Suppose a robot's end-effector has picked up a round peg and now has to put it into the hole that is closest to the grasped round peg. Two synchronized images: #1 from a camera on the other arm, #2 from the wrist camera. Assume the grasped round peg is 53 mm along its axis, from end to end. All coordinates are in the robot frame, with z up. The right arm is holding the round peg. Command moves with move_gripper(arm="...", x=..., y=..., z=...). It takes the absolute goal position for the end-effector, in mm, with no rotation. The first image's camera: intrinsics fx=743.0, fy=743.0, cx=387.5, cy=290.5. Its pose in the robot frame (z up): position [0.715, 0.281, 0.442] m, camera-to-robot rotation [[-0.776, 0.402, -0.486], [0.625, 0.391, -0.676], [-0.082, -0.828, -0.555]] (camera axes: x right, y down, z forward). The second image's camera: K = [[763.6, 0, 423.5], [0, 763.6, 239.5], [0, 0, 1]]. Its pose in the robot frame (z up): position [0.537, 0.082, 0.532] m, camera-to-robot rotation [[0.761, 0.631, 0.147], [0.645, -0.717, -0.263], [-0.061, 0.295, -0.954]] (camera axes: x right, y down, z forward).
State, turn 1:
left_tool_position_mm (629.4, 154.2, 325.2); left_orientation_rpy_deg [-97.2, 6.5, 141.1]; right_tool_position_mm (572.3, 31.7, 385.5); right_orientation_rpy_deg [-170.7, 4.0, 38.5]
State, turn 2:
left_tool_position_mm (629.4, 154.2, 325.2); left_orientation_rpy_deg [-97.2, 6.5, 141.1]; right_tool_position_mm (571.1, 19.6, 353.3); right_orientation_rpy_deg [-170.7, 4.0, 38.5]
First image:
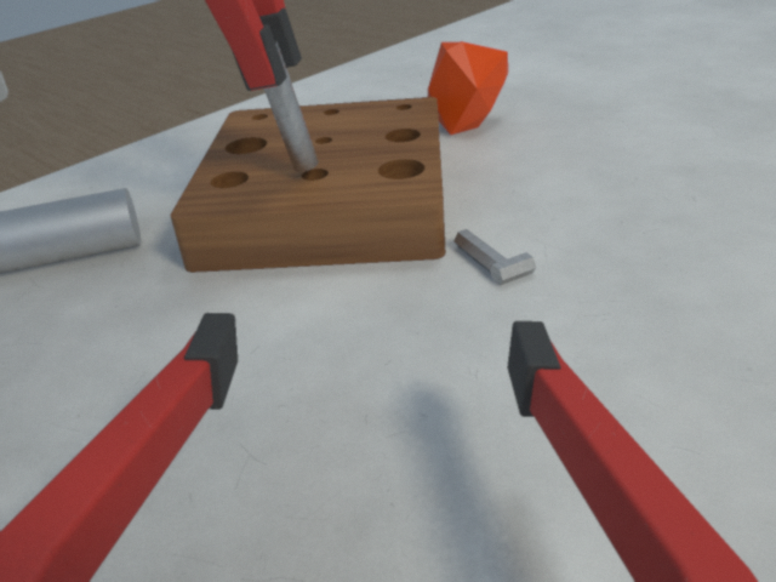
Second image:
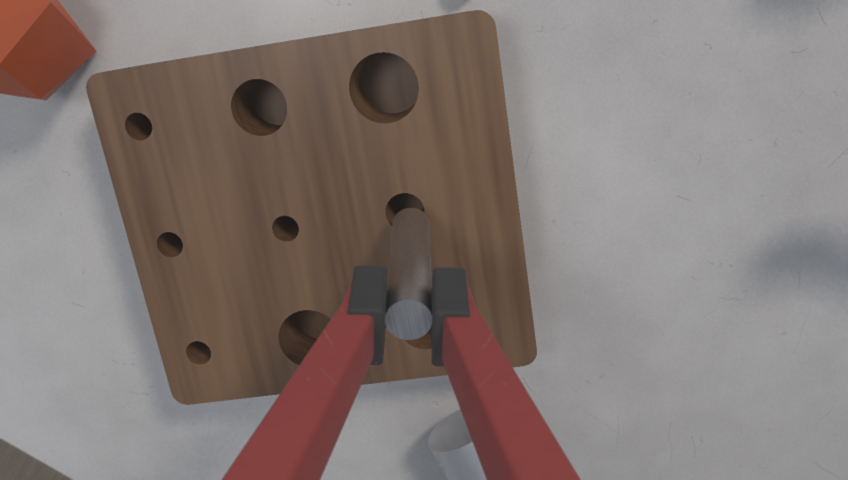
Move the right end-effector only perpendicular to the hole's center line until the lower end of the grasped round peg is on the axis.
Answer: move_gripper(arm="right", x=567.8, y=20.0, z=353.3)
